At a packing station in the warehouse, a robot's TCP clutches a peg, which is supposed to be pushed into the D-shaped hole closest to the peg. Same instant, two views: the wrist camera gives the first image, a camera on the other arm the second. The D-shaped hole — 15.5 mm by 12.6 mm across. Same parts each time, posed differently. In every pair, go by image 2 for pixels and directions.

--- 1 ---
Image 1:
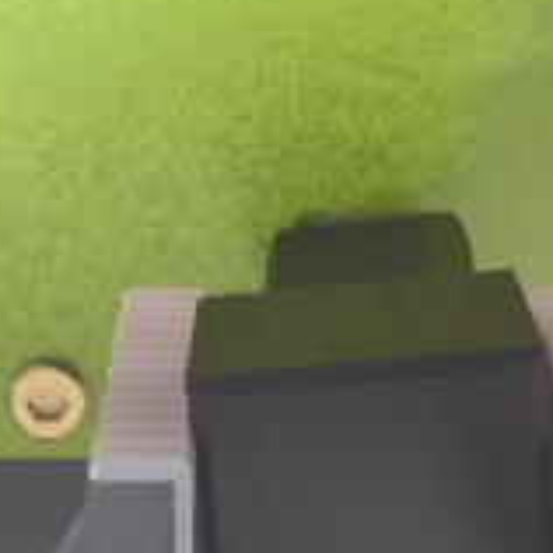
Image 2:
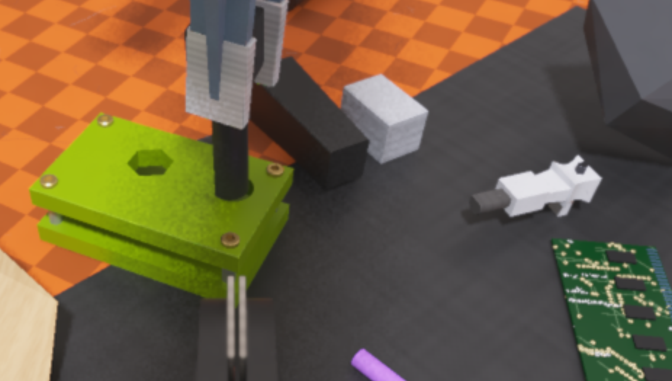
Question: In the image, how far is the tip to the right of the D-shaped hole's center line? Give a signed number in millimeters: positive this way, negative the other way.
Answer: -1
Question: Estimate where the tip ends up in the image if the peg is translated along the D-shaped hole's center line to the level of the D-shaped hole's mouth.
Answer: [230, 191]
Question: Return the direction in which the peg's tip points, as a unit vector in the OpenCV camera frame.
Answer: [0.04, 0.66, 0.75]

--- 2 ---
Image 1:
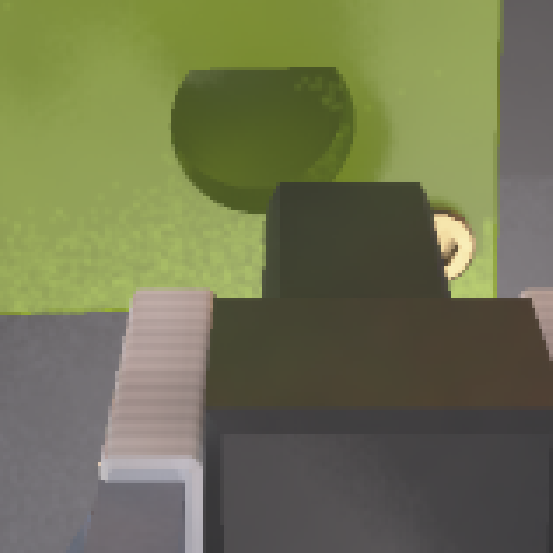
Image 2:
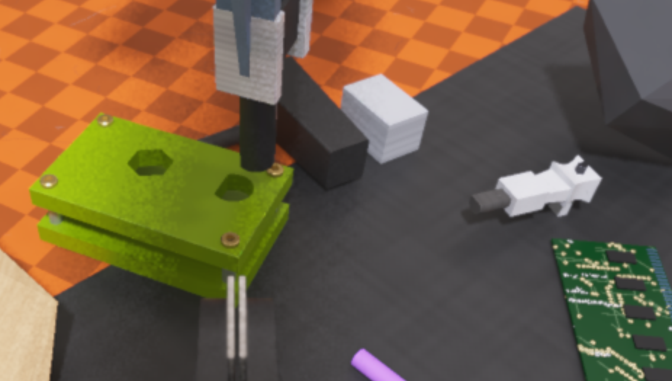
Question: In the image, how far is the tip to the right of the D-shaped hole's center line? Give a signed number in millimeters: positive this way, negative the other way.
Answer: 8
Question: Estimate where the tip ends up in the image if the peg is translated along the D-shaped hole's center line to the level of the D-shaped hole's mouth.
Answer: [254, 182]
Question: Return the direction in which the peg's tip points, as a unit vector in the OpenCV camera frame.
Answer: [0.04, 0.58, 0.82]

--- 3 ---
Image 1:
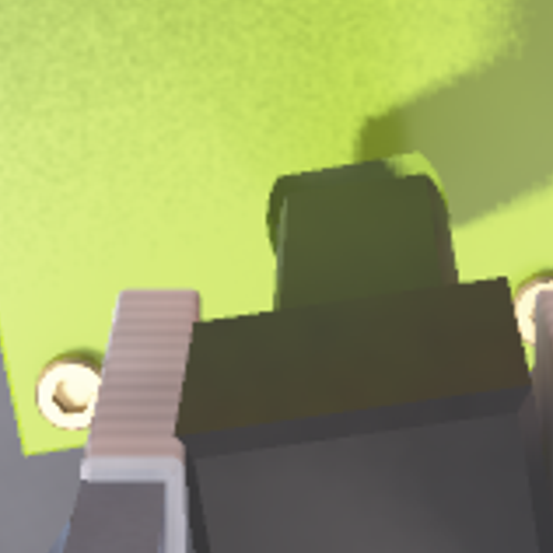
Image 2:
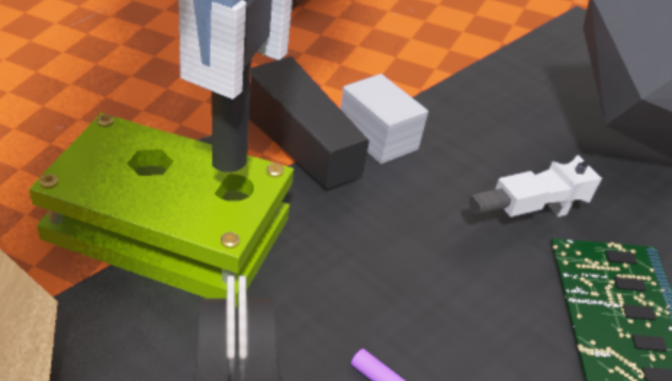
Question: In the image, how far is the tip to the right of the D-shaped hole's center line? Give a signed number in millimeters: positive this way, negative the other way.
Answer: -2
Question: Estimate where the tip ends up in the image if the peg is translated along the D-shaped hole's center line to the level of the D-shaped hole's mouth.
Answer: [227, 184]
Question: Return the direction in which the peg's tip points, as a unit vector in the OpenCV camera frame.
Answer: [0.00, 0.63, 0.78]

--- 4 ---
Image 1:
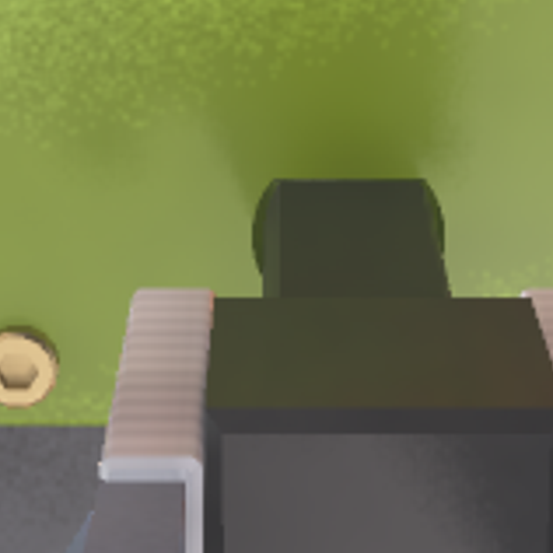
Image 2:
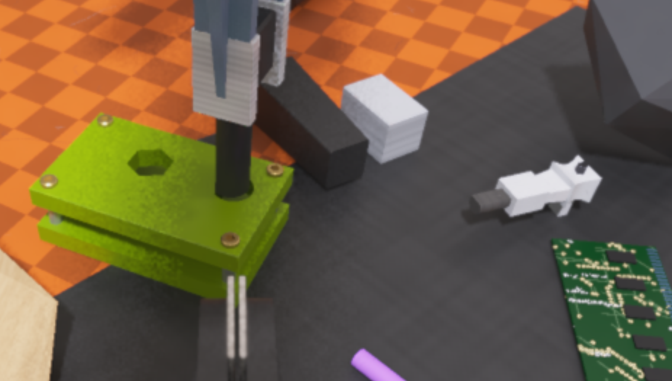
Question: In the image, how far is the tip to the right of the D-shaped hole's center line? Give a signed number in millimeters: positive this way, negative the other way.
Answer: -1
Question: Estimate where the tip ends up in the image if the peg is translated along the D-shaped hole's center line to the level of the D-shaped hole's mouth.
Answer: [231, 186]
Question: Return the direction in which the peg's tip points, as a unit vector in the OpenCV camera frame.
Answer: [0.00, 0.65, 0.76]

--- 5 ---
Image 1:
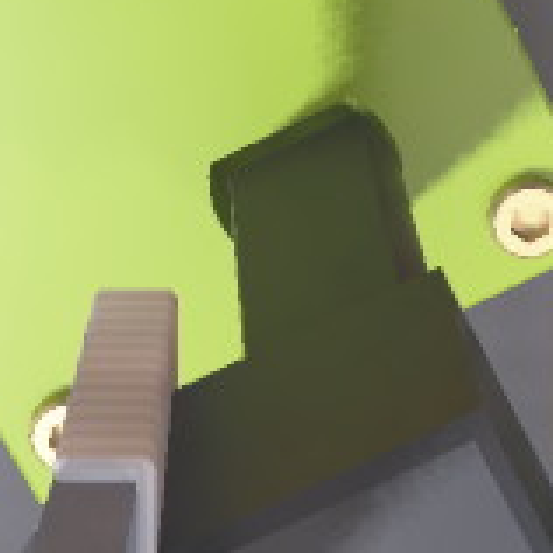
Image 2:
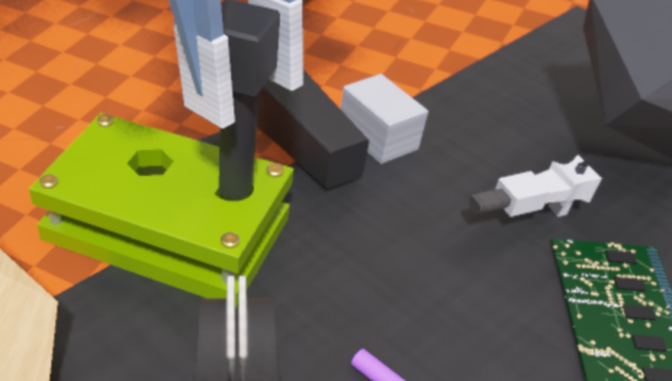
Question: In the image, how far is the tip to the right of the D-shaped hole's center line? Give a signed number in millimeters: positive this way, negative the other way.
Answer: 0
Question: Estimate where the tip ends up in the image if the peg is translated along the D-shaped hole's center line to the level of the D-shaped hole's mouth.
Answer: [234, 186]
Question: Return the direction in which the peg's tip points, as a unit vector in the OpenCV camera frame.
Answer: [-0.01, 0.64, 0.76]
